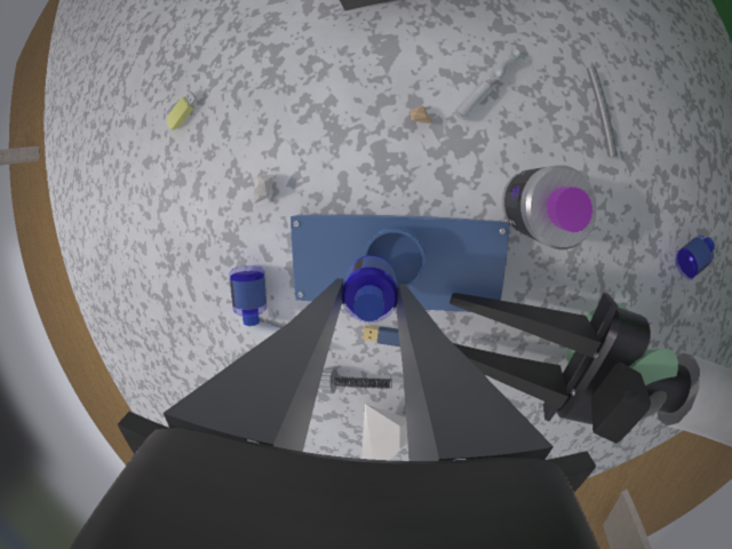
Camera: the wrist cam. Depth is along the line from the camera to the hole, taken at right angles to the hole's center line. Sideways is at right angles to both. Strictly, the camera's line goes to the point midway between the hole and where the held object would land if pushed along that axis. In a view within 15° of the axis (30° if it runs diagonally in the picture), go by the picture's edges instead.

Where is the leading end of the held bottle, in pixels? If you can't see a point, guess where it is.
(371, 277)
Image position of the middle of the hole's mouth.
(394, 260)
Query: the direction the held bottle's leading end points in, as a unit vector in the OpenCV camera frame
[0.04, -0.30, 0.95]
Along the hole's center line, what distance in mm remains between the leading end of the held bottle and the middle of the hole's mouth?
Unclear when looking along the axis: roughly 0 to 17 mm. A side view would help.
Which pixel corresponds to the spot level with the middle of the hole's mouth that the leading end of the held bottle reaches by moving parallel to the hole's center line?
(372, 276)
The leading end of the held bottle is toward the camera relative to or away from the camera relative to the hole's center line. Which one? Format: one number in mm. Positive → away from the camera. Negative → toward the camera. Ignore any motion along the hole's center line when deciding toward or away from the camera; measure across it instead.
16.3
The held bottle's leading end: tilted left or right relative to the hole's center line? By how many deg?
8° left
